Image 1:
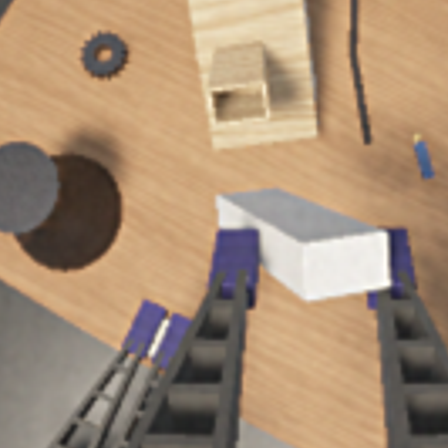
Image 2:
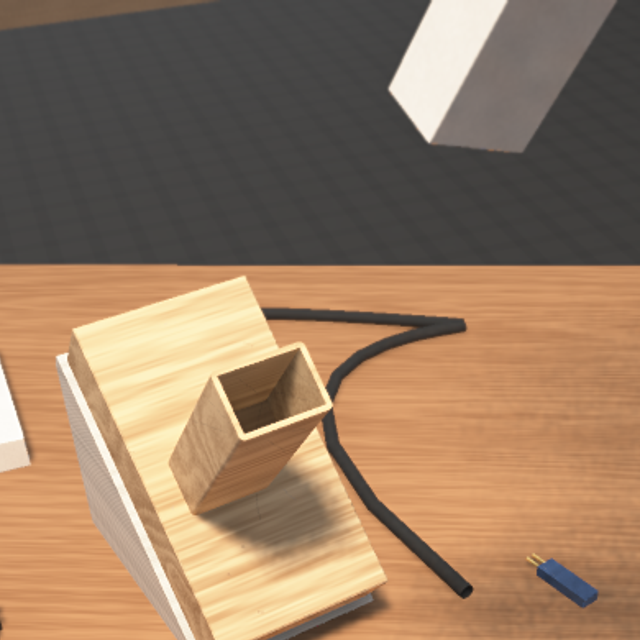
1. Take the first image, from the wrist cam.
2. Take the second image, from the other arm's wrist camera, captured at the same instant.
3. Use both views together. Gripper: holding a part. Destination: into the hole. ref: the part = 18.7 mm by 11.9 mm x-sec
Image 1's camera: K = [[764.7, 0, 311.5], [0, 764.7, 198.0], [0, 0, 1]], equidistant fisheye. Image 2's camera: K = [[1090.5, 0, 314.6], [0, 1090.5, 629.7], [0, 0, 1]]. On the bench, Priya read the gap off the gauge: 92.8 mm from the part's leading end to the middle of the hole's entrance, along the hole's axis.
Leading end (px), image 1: [248, 210]
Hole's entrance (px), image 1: [238, 104]
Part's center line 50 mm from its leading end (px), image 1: [303, 241]
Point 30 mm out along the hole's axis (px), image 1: [237, 133]
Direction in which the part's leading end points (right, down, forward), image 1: [-0.34, -0.13, 0.93]
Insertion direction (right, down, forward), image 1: [-0.07, -0.48, 0.88]
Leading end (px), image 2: [455, 123]
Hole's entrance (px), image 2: [272, 390]
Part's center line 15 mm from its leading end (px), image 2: [510, 24]
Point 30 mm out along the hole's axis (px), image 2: [310, 331]
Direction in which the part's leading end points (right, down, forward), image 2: [-0.40, 0.55, 0.73]
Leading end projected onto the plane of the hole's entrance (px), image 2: [287, 377]
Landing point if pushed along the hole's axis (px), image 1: [249, 99]
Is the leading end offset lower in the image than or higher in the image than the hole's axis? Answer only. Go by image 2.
Higher
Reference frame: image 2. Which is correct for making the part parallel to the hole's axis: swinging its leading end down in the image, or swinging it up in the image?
Up
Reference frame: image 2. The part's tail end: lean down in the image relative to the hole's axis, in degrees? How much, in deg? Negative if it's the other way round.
-24
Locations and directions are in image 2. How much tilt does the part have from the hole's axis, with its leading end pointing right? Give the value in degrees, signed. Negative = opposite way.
-9
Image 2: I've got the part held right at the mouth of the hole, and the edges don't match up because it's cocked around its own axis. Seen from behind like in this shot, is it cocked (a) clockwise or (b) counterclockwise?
a
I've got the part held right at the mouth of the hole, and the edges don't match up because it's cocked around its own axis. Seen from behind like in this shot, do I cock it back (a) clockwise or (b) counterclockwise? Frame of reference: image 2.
b
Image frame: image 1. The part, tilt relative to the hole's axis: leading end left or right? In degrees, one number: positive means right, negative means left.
-15
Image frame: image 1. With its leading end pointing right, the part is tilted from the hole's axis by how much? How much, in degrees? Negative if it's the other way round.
-15
